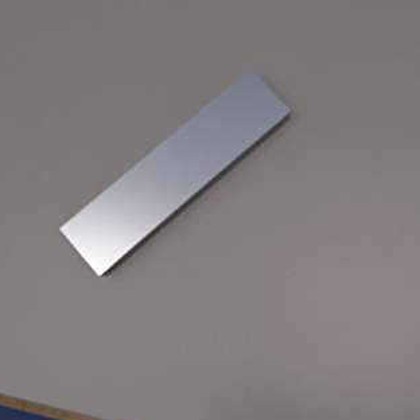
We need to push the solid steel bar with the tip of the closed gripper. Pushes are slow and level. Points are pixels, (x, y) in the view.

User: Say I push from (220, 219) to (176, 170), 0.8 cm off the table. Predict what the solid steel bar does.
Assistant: It slides along with almost no turn.
